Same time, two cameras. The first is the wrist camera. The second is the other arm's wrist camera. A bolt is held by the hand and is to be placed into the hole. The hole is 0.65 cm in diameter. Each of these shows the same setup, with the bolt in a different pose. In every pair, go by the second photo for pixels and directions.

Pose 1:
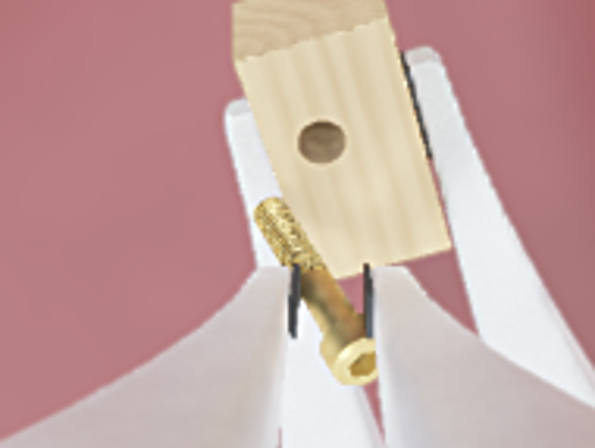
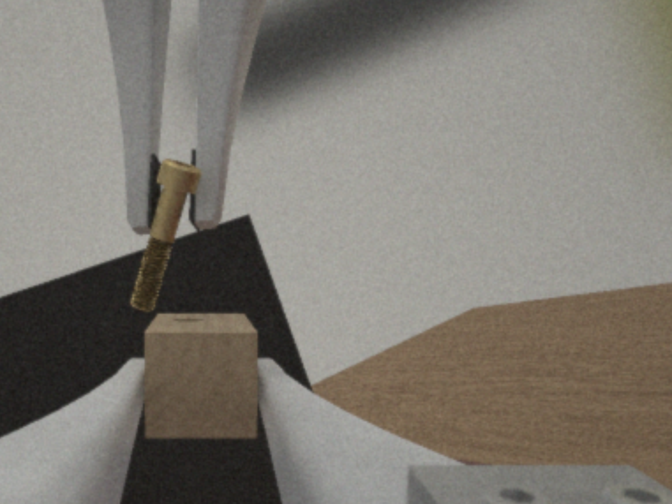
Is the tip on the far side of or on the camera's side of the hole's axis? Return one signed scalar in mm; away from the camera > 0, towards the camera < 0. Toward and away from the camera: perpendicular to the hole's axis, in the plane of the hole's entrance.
-5.2
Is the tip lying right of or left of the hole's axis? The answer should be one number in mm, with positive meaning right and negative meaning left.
-9.5
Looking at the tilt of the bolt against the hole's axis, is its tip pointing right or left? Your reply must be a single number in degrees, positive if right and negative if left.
-16
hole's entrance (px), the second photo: [188, 319]
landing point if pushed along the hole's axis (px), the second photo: [141, 322]

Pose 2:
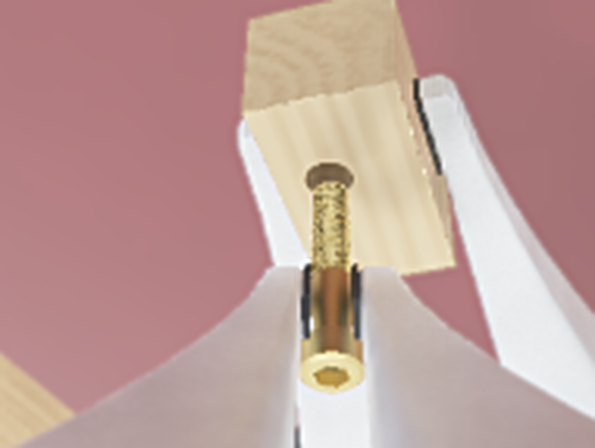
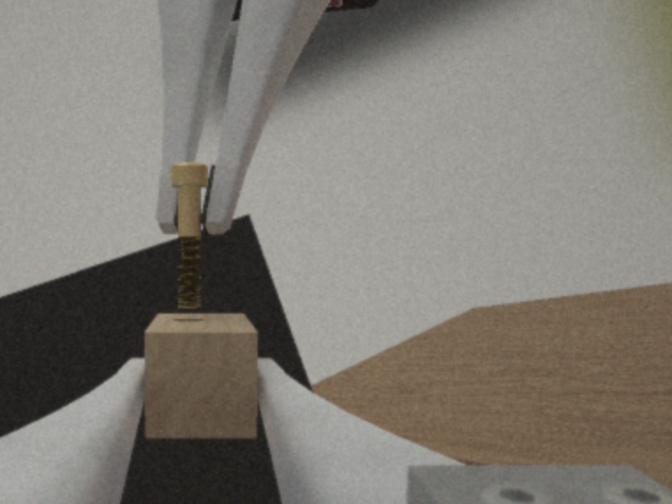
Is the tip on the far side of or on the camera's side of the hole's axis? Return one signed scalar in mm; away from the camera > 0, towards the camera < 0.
-0.2
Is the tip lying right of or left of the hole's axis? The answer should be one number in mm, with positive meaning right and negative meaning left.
0.2
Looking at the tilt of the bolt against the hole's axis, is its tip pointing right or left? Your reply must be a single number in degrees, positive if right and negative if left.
0
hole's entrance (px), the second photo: [188, 319]
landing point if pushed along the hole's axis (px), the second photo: [189, 320]

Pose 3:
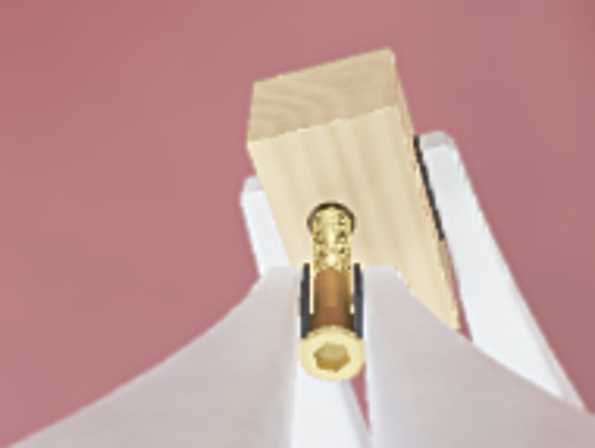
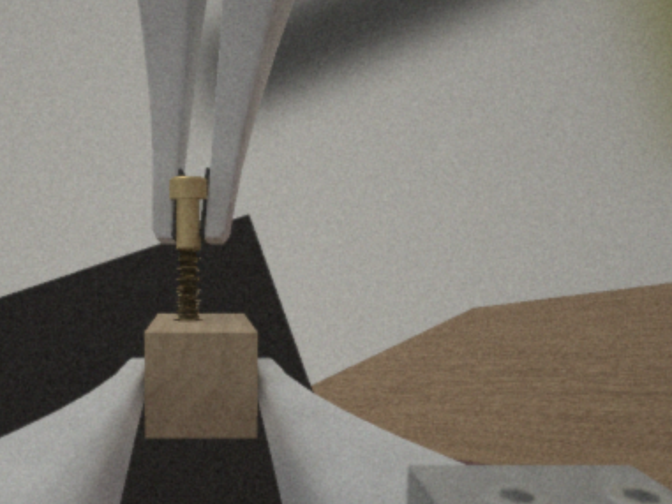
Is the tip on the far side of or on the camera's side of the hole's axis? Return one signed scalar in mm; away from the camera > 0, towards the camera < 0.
0.0
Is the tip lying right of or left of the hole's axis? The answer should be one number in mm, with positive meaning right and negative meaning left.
0.0
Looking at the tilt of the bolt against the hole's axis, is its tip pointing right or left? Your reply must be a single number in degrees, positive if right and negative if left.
0
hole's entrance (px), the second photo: [188, 319]
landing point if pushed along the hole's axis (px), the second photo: [188, 319]

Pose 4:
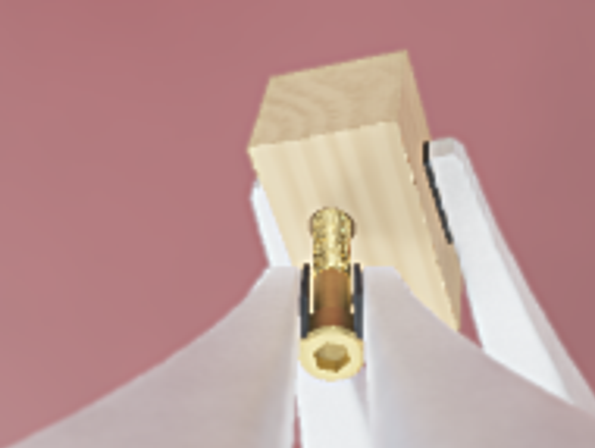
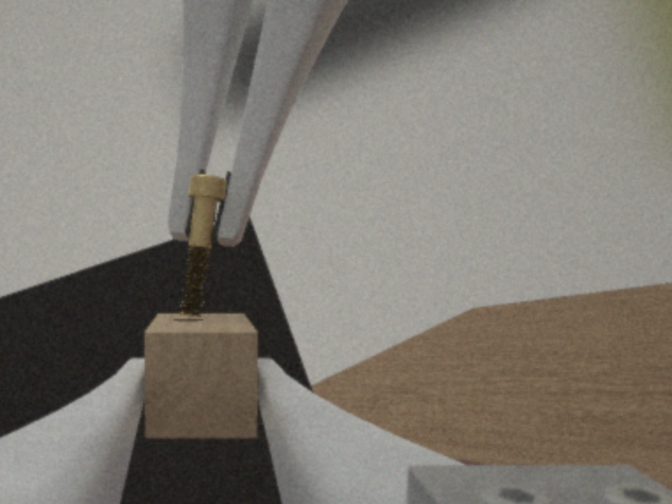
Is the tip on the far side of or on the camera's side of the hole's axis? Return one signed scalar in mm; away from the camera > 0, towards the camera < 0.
1.2
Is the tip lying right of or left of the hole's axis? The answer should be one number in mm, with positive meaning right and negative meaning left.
0.4
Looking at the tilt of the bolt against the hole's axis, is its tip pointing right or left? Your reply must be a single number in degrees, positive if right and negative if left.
-8
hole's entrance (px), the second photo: [188, 319]
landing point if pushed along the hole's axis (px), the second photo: [190, 319]

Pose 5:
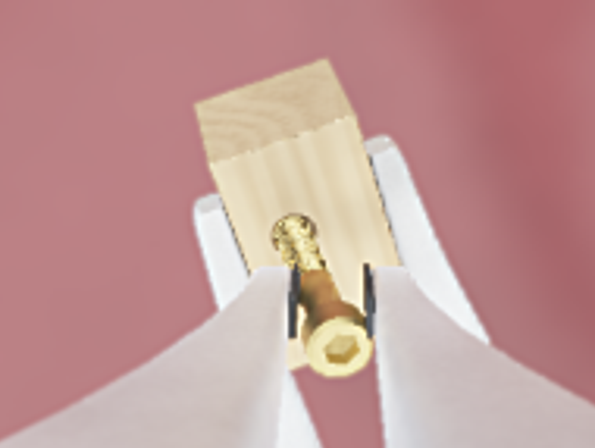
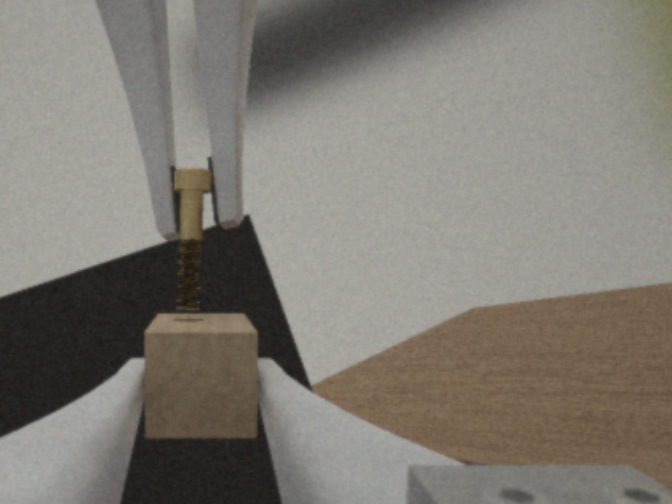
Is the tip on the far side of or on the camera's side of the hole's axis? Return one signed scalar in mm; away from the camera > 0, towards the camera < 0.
1.8
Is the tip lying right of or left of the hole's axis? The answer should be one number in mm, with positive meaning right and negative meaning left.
-0.1
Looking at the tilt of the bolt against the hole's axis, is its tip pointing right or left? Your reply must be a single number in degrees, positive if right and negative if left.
-2
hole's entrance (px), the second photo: [188, 319]
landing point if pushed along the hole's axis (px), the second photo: [187, 319]

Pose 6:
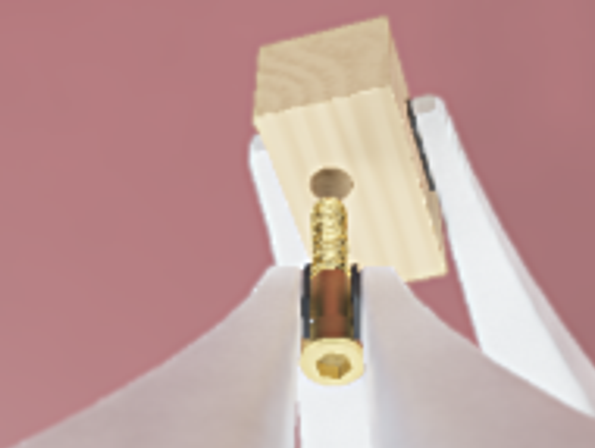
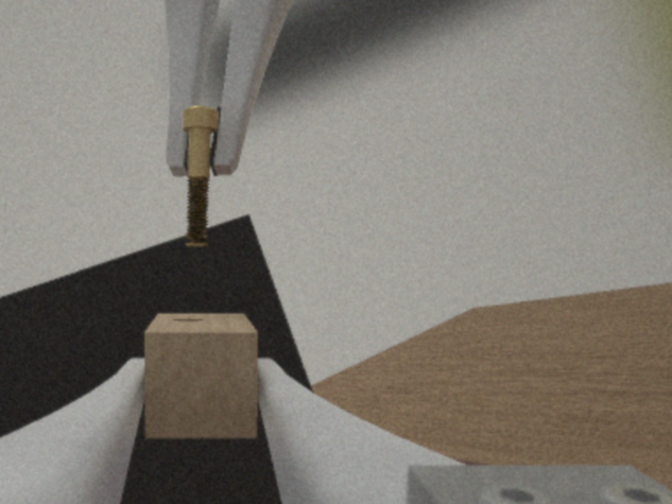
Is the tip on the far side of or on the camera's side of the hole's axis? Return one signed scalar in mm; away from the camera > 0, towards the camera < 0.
7.3
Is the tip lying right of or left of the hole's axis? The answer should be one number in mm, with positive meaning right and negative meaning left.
1.8
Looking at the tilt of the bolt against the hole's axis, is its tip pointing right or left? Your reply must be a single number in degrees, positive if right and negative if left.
-2
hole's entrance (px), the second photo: [188, 319]
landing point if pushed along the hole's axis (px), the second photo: [196, 316]
